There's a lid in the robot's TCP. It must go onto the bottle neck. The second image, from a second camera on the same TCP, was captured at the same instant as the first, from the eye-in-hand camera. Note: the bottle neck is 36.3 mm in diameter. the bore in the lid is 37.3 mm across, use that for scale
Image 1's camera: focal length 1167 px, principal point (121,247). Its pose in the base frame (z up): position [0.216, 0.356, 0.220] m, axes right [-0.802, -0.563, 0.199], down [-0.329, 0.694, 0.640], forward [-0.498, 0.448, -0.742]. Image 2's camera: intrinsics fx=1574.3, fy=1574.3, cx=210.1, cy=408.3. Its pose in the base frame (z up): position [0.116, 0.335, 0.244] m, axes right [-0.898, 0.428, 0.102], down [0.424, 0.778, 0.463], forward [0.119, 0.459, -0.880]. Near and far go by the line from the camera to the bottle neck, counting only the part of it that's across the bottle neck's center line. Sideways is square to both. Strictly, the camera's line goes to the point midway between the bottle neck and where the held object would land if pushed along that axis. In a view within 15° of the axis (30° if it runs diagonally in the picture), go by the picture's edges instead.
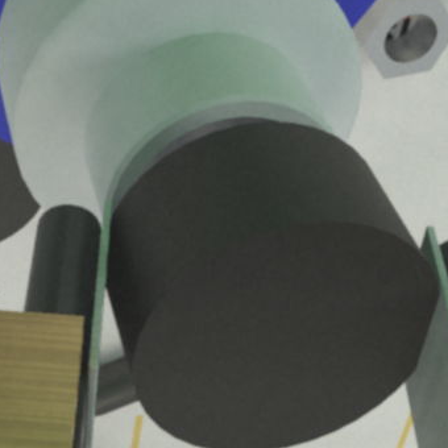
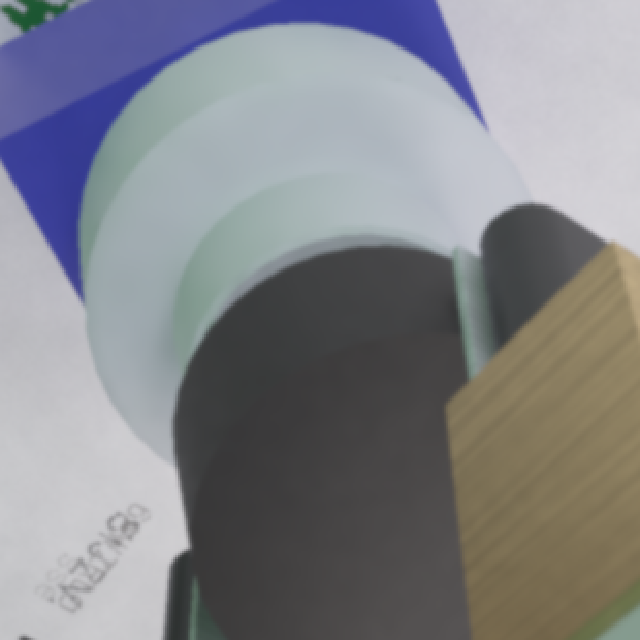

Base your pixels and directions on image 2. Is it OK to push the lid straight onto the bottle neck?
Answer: Yes. It's lined up and straight, so slide it straight on.
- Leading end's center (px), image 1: (242,241)
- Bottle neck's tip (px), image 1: (227,202)
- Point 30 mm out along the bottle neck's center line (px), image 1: (291,347)
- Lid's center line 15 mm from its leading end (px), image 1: (274,314)
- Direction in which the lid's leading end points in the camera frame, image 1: [-0.20, -0.64, 0.74]
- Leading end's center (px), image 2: (363,423)
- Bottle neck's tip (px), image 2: (350,383)
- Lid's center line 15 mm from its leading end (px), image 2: (392,496)
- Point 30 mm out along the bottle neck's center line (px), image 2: (408,527)
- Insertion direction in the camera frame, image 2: [-0.10, -0.46, 0.88]
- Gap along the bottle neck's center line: 8.8 mm
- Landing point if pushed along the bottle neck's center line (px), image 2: (348,385)
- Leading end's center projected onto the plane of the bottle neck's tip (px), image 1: (225,202)
